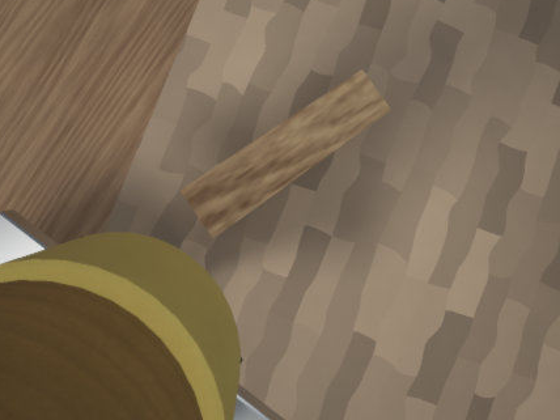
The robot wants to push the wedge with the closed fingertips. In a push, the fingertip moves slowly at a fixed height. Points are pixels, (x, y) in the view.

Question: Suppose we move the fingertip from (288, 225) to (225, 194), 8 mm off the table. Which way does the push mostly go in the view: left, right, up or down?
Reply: left

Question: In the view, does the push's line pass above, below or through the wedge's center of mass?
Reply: Below it

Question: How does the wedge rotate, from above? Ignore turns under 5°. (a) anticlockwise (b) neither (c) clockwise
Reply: c
